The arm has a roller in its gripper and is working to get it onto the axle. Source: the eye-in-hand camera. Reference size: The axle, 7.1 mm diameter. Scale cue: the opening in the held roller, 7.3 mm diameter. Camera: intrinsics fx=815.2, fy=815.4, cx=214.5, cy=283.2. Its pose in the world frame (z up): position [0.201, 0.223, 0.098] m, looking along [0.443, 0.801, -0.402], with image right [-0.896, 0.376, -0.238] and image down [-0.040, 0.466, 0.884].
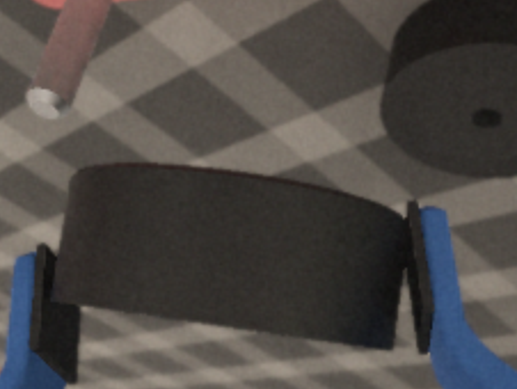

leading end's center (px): (239, 203)
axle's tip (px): (45, 110)
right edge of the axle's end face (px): (58, 115)
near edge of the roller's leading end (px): (290, 177)
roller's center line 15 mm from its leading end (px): (224, 304)
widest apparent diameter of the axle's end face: 29 px
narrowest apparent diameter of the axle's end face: 15 px
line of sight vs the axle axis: 59°
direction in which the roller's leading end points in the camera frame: [0.15, -0.99, 0.05]
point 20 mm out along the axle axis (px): (1, 220)
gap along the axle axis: 0.90 cm
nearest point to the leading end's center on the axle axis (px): (26, 157)
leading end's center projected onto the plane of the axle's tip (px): (252, 152)
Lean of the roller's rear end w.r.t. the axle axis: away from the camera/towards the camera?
away
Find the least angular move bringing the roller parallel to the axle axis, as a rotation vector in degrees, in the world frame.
[21, -4, 0]
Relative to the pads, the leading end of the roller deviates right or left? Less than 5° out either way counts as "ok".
right
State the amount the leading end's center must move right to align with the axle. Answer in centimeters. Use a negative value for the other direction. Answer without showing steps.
-3.20
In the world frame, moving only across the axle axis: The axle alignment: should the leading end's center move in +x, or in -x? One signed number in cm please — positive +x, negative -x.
3.05
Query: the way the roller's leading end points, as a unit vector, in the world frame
[-0.07, -0.36, -0.93]
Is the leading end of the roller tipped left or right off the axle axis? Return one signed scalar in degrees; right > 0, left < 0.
-10
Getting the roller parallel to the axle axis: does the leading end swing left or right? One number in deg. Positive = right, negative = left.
10
